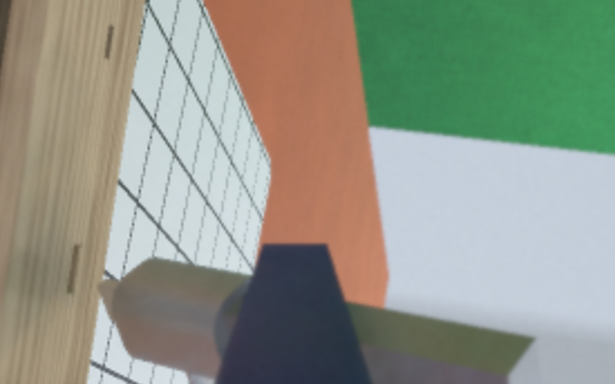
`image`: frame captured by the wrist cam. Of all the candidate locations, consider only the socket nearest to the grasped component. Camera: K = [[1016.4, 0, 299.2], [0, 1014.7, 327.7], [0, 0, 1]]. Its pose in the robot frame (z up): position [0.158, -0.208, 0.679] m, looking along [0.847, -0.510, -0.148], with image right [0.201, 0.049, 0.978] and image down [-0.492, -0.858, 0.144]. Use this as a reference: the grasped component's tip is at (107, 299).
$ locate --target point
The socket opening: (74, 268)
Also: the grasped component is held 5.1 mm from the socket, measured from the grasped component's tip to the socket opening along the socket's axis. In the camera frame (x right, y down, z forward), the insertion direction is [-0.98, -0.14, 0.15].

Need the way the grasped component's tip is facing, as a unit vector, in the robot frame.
[0.41, -0.18, -0.90]

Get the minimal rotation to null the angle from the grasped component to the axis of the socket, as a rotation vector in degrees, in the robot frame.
[11, 24, 0]

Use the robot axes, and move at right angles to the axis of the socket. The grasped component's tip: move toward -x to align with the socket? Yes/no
no

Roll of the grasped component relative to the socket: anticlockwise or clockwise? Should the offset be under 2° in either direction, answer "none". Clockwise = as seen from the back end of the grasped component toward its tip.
anticlockwise

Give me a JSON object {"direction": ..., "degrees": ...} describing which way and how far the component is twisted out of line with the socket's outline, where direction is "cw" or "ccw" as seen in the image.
{"direction": "ccw", "degrees": 40.9}

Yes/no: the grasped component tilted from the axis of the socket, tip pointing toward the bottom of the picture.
no

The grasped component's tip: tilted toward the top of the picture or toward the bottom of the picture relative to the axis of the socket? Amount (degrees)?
2.9° up

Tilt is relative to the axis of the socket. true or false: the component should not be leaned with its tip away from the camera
true

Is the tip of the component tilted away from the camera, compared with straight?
Yes

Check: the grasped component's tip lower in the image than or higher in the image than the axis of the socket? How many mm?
3 mm lower

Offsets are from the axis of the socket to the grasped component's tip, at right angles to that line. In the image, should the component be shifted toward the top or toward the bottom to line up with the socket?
Toward the top

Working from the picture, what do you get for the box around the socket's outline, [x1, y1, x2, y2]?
[67, 243, 81, 293]

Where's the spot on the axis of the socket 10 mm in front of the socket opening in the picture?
(145, 278)

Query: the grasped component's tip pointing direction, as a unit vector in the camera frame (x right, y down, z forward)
[-0.80, -0.18, 0.57]

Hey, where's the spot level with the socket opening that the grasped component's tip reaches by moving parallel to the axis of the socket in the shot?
(71, 294)
